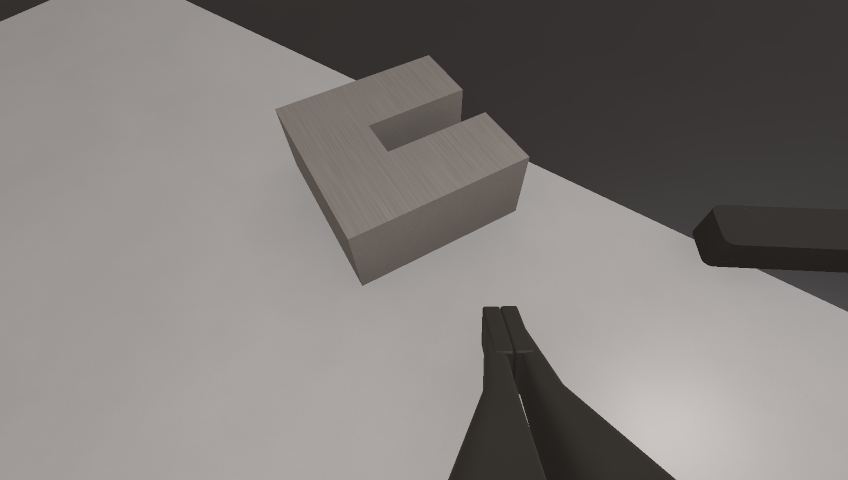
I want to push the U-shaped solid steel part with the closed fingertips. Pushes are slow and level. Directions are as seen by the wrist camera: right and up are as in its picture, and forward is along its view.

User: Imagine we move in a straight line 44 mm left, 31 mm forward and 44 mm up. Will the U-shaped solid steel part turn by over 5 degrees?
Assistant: Yes.

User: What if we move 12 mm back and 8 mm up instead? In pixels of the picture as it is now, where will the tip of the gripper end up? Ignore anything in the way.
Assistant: (505, 309)

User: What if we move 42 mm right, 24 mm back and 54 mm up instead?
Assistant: (656, 156)

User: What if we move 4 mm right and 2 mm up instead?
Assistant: (511, 320)
